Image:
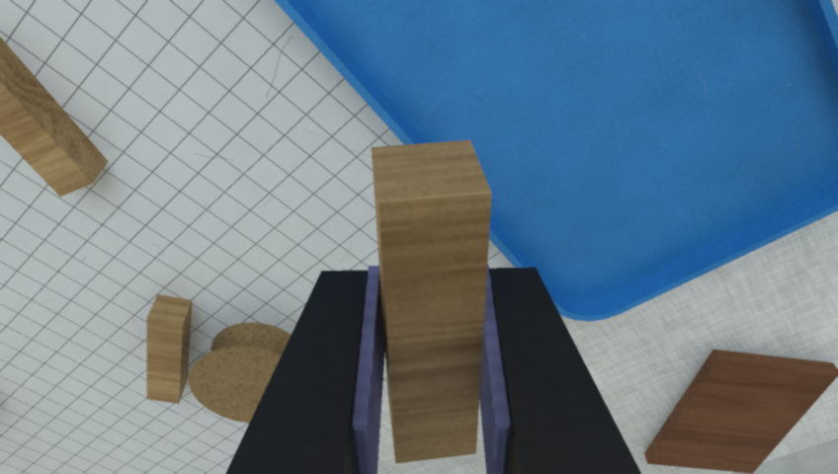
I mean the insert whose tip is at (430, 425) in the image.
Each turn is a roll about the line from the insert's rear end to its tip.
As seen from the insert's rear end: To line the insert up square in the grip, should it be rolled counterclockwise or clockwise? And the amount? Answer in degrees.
clockwise, 7°
